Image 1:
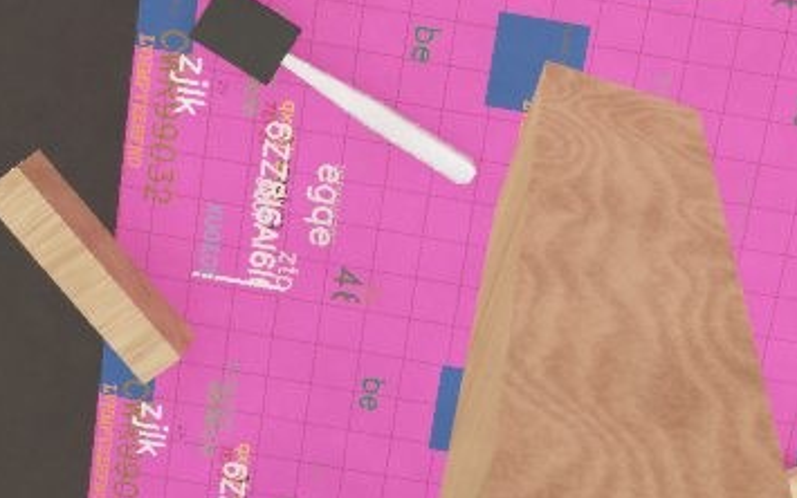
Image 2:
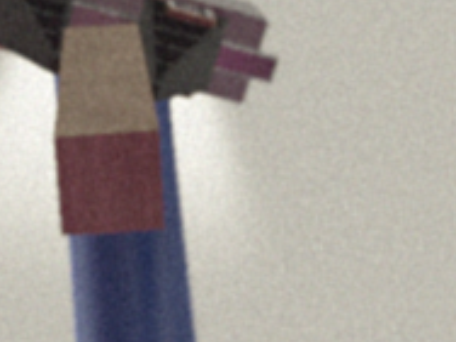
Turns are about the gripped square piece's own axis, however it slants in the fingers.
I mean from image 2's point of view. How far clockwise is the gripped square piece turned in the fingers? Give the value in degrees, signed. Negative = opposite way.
-19
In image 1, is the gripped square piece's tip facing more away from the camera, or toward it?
Away
